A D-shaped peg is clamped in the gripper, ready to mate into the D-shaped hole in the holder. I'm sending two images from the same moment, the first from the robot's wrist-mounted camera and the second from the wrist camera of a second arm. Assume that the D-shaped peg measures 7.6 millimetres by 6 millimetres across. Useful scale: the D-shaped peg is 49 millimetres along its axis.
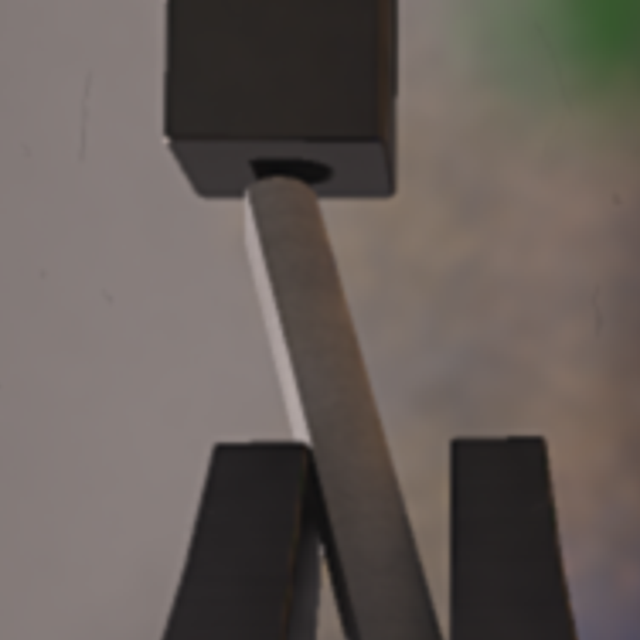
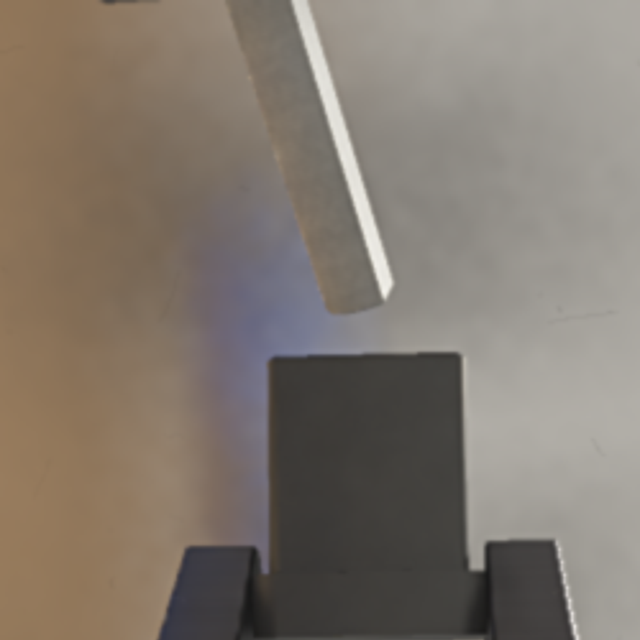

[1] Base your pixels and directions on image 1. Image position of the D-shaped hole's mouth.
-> [284, 172]
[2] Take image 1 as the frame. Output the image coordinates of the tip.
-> [271, 209]
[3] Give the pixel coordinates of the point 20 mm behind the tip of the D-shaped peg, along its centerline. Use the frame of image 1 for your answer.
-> [321, 400]
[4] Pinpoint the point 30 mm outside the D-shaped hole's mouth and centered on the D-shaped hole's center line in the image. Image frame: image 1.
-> [277, 524]
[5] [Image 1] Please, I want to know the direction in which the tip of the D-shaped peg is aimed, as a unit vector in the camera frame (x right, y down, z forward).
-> [-0.24, -0.81, 0.54]
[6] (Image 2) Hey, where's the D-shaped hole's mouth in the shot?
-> [370, 375]
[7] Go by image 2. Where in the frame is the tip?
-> [367, 301]
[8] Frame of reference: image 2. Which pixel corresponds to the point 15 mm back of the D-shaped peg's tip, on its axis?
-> [315, 136]
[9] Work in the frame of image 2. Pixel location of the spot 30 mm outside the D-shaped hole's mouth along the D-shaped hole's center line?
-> [365, 75]
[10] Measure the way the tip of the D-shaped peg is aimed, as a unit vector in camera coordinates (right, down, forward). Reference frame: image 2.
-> [0.29, 0.86, 0.42]
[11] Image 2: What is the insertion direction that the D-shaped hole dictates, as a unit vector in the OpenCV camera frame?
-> [0.02, 1.00, -0.06]
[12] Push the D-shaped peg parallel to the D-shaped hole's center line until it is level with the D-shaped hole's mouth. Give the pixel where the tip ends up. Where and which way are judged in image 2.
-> [368, 357]
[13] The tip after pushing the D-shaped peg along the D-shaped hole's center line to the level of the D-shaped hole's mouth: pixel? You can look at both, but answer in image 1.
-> [272, 146]
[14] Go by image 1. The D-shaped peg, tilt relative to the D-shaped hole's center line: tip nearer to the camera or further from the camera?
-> Further
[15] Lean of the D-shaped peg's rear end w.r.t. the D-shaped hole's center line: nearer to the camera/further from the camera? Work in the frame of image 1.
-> Nearer
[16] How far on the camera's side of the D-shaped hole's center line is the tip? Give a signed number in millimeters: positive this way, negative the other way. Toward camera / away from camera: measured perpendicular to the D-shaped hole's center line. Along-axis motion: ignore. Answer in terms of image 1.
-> 7.3
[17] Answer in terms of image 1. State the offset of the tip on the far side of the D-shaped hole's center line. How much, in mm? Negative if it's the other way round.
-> -7.3
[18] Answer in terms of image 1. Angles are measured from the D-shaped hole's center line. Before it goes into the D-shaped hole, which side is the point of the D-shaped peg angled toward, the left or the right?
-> It's angled toward the left.
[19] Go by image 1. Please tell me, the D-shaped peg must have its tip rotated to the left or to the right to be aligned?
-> To the right.
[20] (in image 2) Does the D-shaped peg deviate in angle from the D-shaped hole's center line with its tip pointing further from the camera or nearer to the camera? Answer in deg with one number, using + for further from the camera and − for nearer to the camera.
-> 29
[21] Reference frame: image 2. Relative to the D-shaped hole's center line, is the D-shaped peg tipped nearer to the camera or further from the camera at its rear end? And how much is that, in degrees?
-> 29° nearer
